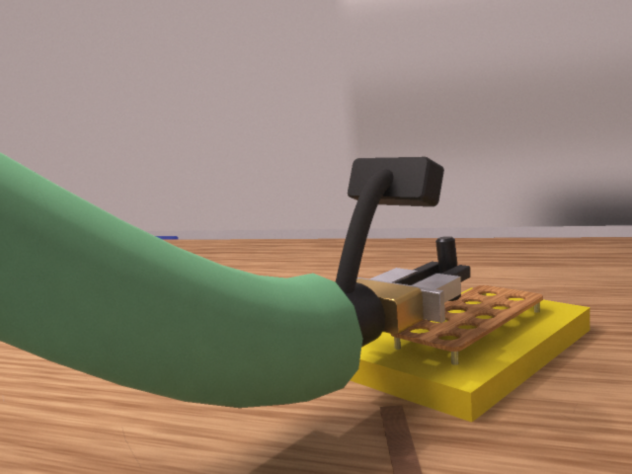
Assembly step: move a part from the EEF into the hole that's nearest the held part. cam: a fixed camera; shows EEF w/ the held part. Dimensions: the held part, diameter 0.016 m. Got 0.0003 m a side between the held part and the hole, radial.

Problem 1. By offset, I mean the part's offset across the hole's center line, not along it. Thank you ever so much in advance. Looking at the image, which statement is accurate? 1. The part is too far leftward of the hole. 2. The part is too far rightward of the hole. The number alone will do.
1
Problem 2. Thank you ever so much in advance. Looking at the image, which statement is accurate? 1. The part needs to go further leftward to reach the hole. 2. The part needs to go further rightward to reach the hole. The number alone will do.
2
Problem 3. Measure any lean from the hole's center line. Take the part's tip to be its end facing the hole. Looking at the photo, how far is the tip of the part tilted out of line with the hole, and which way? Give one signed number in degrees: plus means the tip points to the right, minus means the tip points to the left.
4°
